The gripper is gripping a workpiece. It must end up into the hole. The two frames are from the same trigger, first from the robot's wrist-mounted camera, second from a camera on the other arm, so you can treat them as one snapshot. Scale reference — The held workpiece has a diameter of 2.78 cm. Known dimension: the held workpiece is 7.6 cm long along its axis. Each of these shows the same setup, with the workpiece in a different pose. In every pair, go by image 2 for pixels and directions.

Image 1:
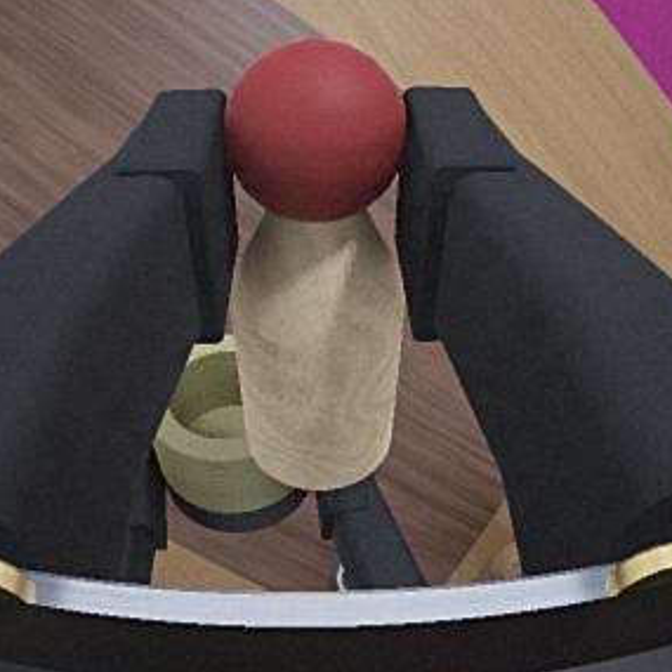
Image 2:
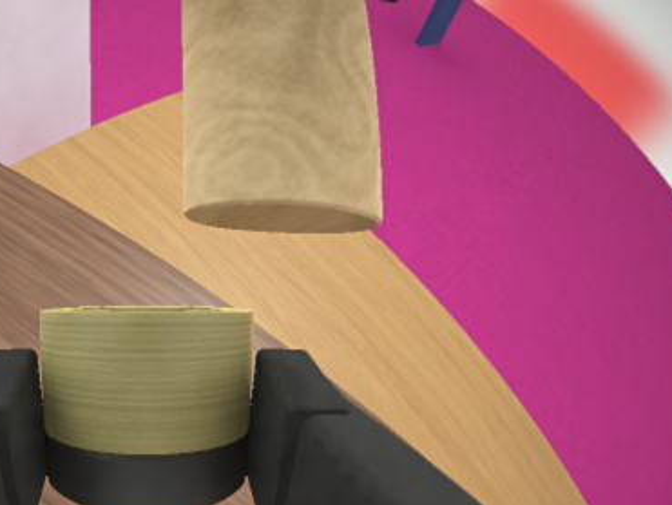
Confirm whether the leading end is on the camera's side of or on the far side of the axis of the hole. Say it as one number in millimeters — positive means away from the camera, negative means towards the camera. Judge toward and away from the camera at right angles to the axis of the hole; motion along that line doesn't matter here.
-22.8
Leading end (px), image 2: x=283, y=221
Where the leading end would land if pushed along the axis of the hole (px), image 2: x=281, y=316

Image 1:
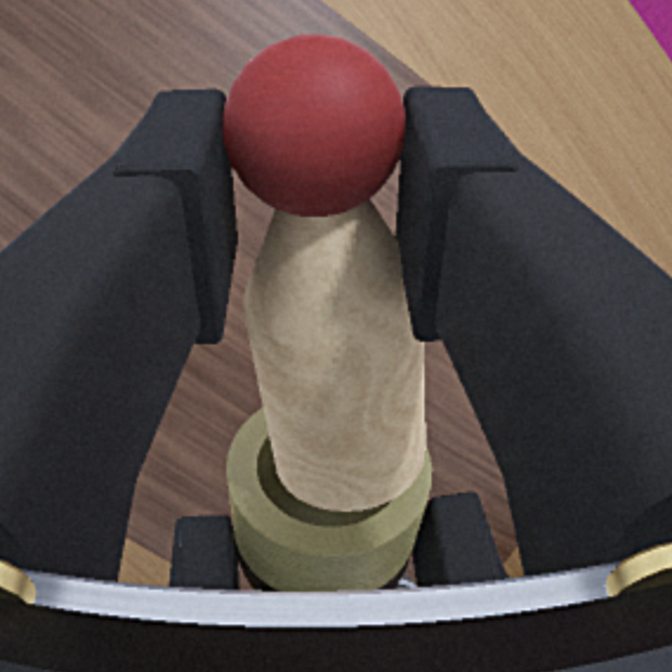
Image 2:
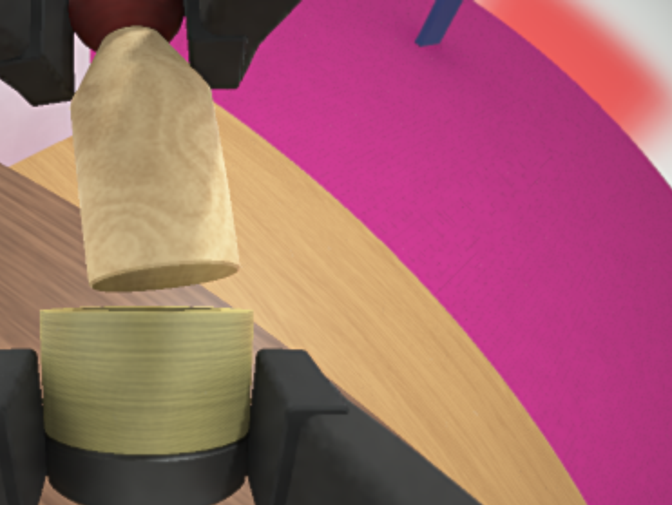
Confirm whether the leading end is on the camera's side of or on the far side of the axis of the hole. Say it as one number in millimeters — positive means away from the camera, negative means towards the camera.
-1.8
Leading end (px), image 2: x=164, y=279
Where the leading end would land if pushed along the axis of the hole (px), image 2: x=164, y=308

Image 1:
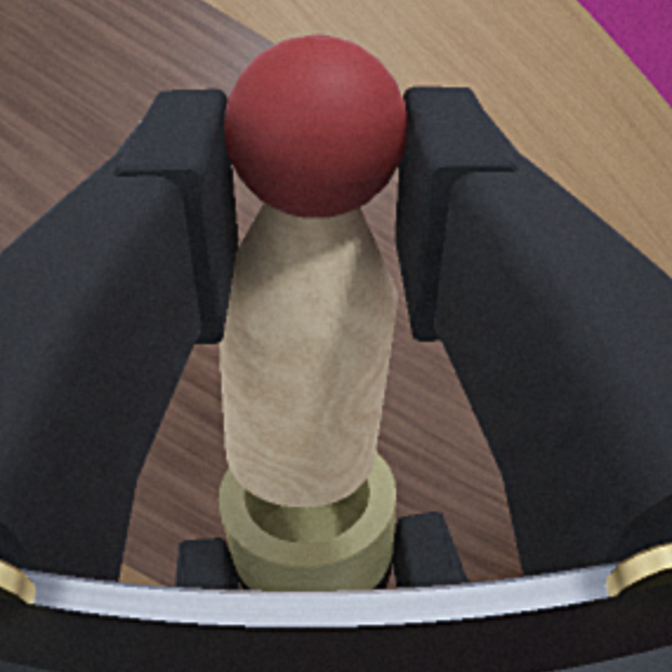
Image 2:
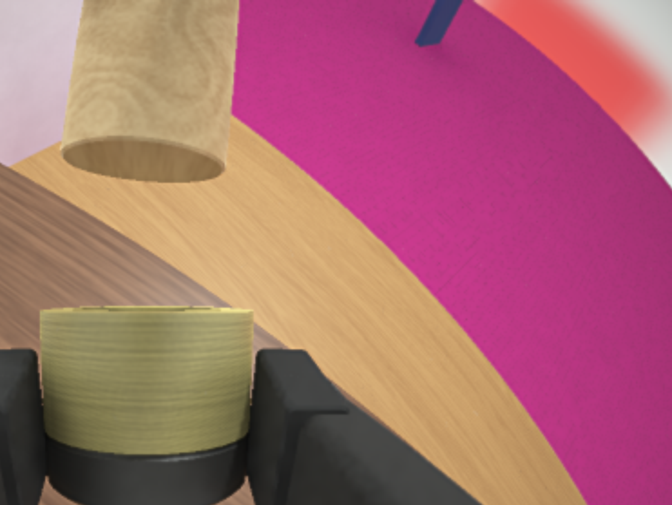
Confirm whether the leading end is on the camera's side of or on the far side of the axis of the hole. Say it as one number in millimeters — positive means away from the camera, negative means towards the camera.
-9.5
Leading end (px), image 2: x=142, y=164
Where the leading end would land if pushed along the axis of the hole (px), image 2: x=142, y=310

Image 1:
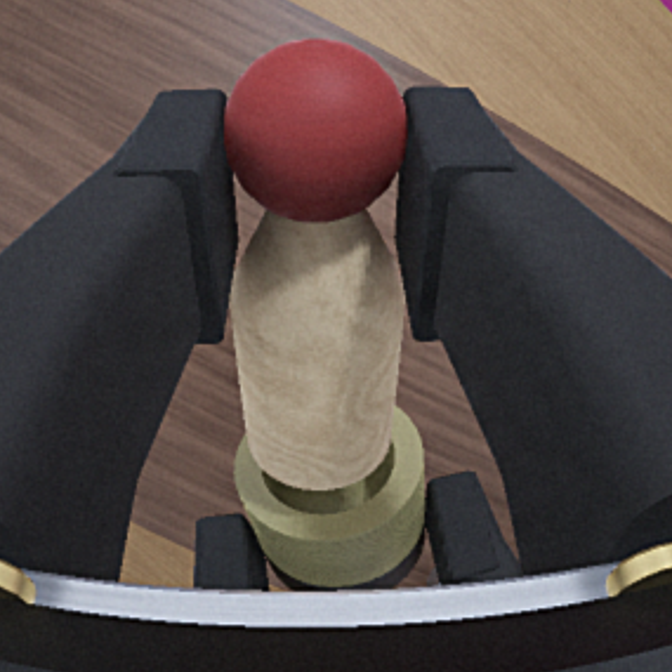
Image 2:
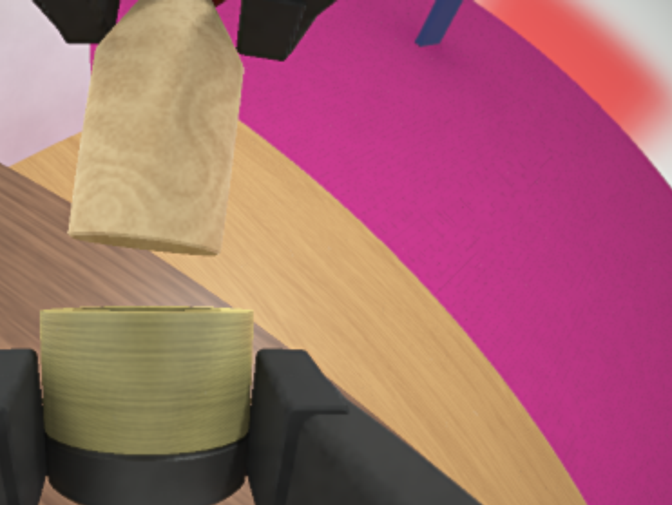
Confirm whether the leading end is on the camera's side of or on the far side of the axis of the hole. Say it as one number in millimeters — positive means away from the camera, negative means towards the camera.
-2.3
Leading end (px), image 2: x=144, y=245
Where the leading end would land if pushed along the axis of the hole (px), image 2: x=144, y=308

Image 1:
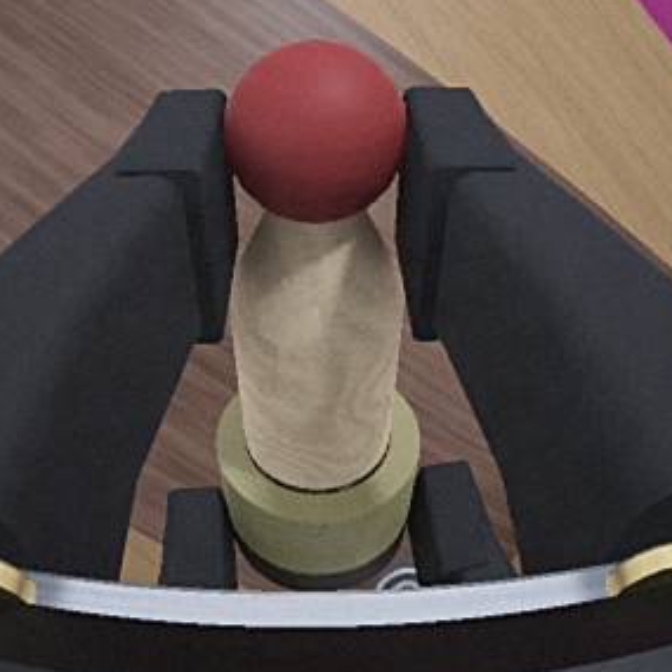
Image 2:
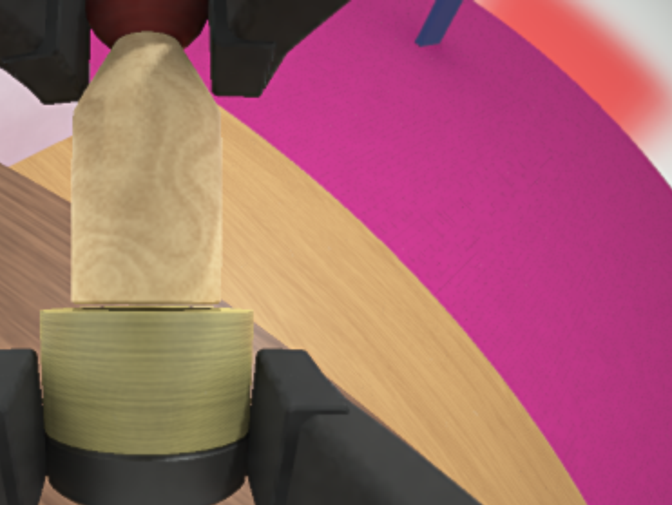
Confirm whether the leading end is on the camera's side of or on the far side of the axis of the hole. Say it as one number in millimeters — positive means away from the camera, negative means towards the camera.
0.0
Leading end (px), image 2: x=146, y=302
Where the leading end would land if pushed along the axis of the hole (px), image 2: x=146, y=308

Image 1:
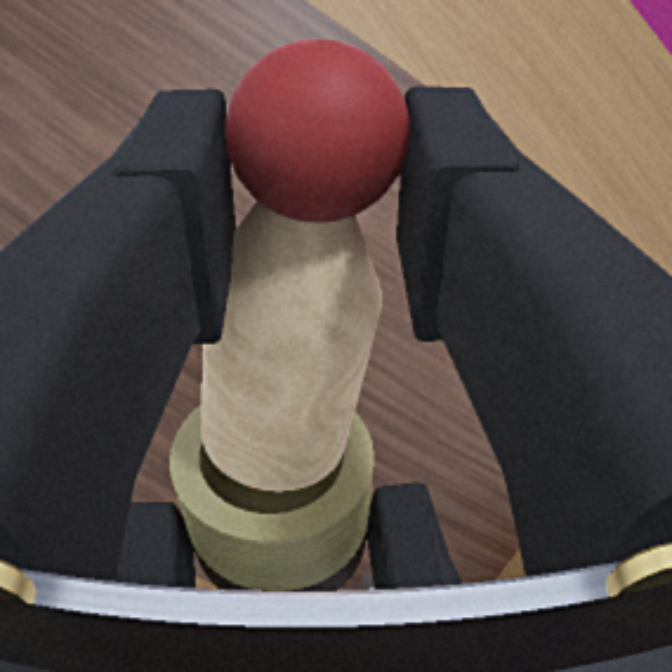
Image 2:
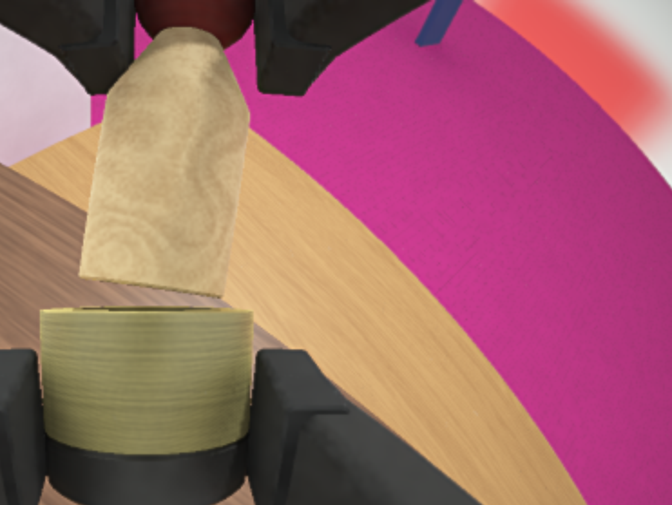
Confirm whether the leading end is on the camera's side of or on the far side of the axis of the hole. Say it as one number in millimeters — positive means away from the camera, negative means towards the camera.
1.9
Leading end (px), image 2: x=151, y=287
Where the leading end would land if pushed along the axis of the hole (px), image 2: x=151, y=308
